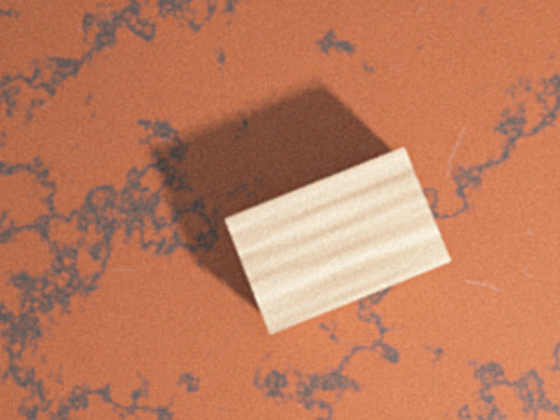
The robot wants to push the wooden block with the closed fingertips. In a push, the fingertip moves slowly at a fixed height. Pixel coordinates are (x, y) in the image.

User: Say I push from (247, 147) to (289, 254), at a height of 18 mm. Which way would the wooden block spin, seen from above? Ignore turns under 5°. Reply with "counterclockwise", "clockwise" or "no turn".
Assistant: counterclockwise
